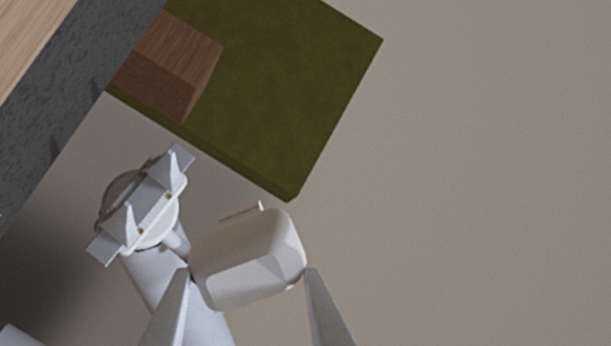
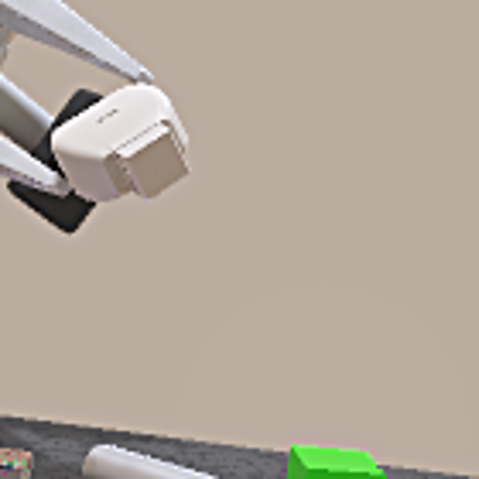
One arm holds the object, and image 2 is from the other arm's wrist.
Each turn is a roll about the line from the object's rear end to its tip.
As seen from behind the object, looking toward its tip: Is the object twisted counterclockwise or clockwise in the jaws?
counterclockwise
